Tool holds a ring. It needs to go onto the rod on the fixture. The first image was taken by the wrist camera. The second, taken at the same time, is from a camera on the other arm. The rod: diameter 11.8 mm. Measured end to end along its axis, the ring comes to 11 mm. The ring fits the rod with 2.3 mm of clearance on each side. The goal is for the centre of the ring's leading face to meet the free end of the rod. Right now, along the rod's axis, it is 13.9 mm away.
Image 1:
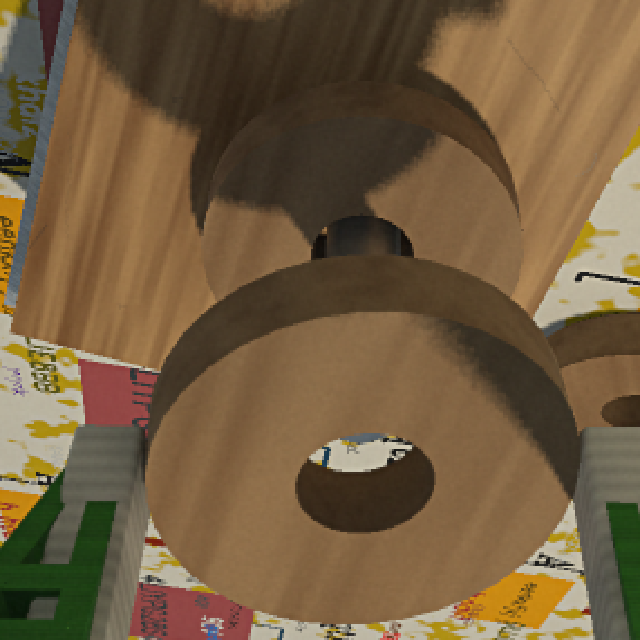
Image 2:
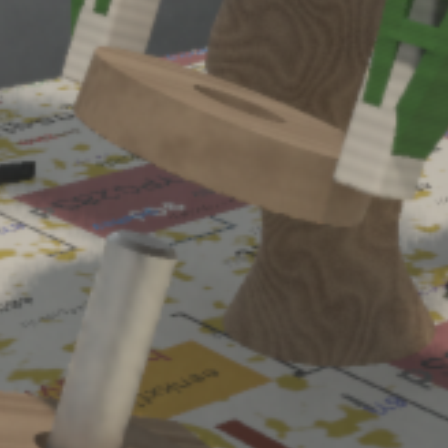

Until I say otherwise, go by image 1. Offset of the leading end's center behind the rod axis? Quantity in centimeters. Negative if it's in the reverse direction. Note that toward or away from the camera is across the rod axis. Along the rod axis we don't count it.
-1.24
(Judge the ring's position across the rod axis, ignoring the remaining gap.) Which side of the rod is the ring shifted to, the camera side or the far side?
The camera side, 12.4 mm.
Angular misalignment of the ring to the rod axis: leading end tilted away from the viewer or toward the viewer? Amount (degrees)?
away, 1°
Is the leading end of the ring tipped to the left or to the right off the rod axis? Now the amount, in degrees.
left, 5°
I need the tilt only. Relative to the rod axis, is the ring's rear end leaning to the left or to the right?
right
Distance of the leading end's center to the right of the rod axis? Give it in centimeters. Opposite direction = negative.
-0.02
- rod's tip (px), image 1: (359, 419)
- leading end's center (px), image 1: (358, 423)
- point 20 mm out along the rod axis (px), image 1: (358, 528)
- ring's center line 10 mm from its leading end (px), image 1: (365, 481)
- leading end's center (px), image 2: (215, 163)
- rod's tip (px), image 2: (144, 239)
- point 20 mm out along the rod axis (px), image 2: (179, 120)
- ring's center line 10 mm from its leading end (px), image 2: (238, 107)
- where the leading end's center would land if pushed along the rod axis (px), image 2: (192, 243)
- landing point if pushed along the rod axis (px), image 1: (359, 349)
